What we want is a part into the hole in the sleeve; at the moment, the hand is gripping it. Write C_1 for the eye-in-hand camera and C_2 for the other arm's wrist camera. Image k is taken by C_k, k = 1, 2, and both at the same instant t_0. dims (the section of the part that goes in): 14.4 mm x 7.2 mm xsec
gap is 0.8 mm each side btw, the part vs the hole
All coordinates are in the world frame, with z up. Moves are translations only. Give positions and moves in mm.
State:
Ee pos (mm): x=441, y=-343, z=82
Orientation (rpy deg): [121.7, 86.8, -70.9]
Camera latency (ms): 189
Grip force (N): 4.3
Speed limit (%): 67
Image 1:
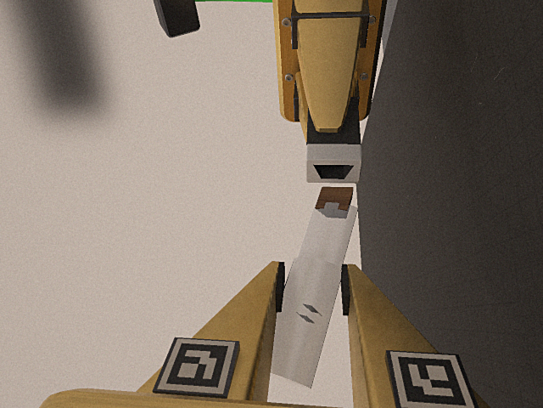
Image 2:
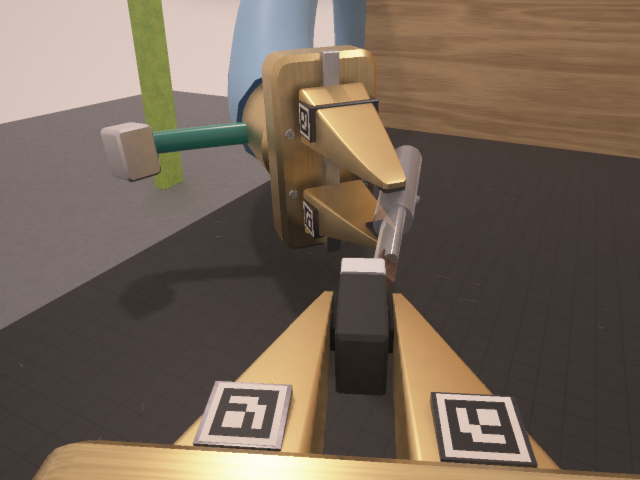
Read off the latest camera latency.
189 ms
